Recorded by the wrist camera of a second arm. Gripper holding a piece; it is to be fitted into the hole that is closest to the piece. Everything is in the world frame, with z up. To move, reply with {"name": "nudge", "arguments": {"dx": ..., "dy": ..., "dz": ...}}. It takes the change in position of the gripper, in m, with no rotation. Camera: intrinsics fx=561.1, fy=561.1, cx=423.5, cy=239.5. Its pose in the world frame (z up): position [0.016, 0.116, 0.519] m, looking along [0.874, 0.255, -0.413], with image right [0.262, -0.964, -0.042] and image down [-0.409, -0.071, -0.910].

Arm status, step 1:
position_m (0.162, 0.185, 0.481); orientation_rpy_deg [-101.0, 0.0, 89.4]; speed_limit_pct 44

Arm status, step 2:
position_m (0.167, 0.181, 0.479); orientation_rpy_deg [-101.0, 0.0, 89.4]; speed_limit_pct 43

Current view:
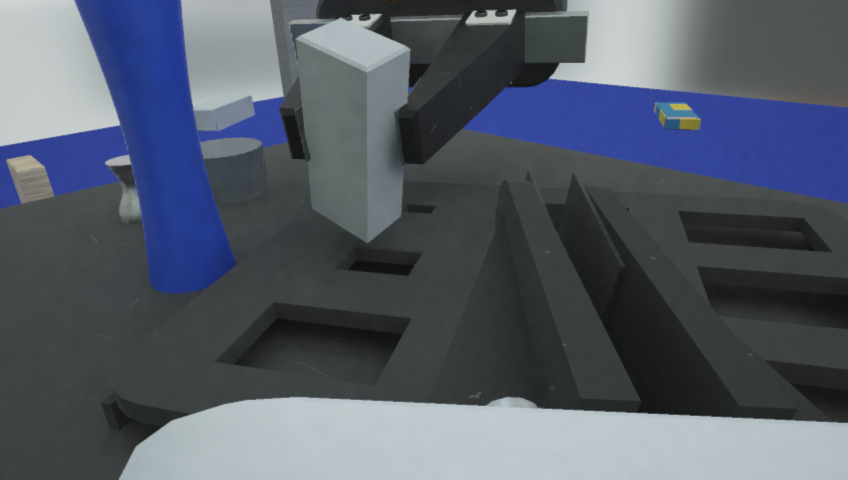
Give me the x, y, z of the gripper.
(0.167, 0.181, 0.479)
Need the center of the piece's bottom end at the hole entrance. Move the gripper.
{"name": "nudge", "arguments": {"dx": -0.006, "dy": -0.009, "dz": -0.014}}
